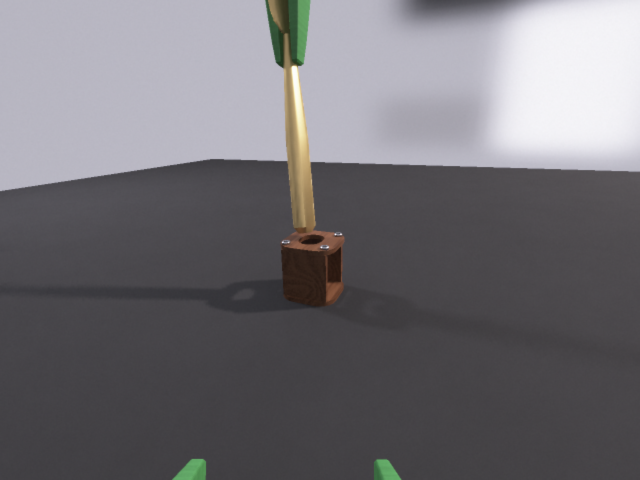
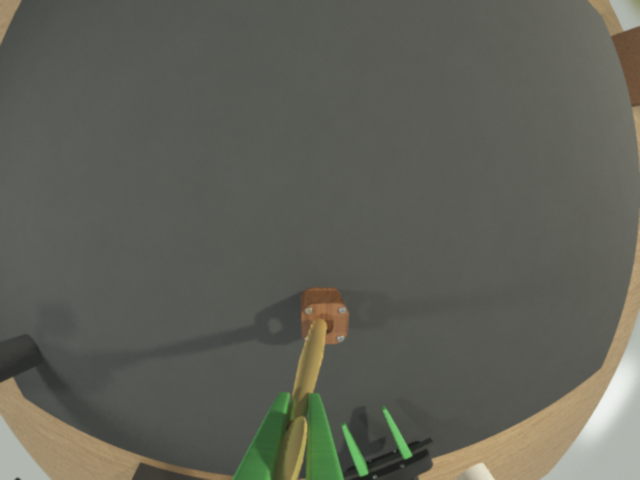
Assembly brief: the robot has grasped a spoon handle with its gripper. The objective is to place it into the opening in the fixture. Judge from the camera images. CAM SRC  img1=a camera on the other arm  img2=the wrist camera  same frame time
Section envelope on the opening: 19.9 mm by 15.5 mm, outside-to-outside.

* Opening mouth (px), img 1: (311, 239)
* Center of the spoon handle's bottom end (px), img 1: (305, 232)
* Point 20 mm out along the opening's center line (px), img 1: (310, 209)
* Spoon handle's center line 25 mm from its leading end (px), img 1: (301, 194)
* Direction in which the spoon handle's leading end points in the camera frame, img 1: [0.08, 0.99, 0.11]
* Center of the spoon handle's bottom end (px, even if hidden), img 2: (318, 326)
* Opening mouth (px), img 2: (323, 324)
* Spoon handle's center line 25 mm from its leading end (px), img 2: (315, 337)
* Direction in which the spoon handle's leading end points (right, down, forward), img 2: [0.06, 0.04, 1.00]
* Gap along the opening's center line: 4 mm
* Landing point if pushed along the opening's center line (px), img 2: (317, 324)
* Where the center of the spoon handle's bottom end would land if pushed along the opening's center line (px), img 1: (305, 238)

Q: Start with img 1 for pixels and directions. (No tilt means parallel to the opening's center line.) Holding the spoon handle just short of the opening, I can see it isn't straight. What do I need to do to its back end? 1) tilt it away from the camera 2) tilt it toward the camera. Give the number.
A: 2

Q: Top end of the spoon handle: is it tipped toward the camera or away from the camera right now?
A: away

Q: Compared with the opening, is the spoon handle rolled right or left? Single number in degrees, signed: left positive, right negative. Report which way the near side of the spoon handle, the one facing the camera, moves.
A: 22

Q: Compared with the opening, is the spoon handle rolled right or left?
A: Left

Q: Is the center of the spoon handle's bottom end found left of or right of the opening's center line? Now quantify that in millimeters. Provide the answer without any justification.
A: 4 mm left

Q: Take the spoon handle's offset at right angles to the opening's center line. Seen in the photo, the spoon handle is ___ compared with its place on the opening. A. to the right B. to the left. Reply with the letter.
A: B

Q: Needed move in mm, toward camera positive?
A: 2 mm

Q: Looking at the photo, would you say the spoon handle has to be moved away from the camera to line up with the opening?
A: No

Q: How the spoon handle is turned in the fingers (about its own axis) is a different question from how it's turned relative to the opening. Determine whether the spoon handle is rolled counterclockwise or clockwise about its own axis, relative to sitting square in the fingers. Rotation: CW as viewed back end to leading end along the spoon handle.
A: Clockwise

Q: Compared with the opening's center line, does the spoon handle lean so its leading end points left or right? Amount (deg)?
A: 3° right

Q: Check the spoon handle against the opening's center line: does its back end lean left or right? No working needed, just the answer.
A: Left
